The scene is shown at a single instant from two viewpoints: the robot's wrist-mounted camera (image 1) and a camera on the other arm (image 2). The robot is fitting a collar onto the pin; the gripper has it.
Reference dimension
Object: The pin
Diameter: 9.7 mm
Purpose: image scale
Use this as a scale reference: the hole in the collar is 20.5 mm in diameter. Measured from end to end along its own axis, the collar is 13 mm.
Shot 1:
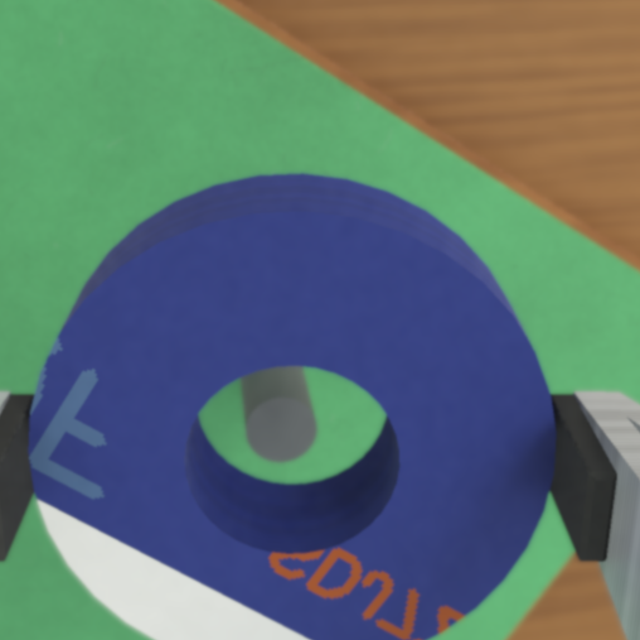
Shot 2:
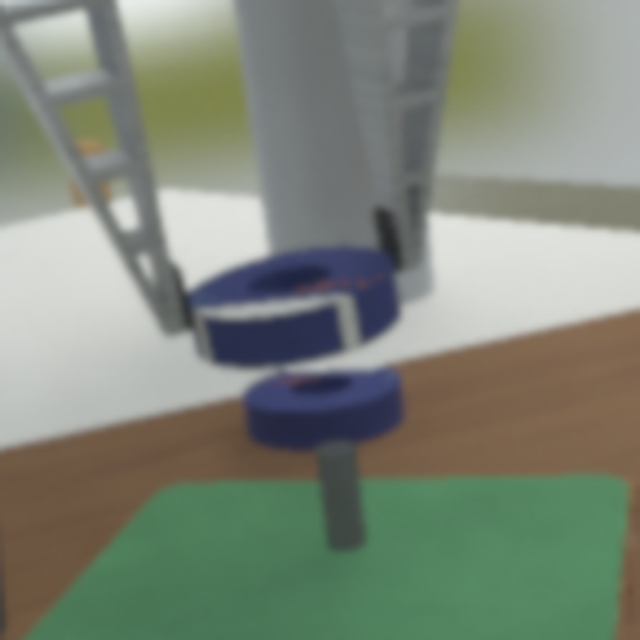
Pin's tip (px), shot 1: (281, 430)
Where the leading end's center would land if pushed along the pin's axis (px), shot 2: (311, 430)
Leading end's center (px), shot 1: (292, 400)
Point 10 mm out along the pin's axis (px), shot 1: (287, 466)

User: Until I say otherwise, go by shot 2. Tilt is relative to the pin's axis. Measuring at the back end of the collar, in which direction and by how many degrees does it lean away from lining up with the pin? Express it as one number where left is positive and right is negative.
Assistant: +4°

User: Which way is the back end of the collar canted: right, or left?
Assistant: It's canted left.
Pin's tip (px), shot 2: (335, 448)
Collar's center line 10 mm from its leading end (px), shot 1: (292, 448)
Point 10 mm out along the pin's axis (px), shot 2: (331, 408)

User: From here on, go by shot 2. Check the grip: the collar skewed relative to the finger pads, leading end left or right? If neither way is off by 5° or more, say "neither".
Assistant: neither
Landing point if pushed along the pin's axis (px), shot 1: (275, 316)
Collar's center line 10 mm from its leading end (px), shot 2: (291, 291)
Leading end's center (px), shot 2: (299, 330)
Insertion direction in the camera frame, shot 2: [0.11, 0.95, 0.28]

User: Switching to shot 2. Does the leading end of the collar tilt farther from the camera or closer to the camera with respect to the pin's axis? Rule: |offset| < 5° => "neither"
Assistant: neither

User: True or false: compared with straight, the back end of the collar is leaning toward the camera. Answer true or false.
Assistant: true

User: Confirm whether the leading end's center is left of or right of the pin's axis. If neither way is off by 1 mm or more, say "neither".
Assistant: Left

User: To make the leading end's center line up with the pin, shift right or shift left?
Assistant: Right

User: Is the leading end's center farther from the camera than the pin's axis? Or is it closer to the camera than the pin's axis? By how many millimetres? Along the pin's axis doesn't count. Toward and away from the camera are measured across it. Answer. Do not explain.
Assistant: 15.5 mm farther

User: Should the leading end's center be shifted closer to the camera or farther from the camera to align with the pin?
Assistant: Closer
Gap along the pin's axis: 25.4 mm
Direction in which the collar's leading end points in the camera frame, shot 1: [0.00, -0.36, 0.93]

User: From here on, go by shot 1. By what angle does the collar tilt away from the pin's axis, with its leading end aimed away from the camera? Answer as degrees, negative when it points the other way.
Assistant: -1

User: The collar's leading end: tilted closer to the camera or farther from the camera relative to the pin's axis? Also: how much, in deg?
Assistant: 1° closer
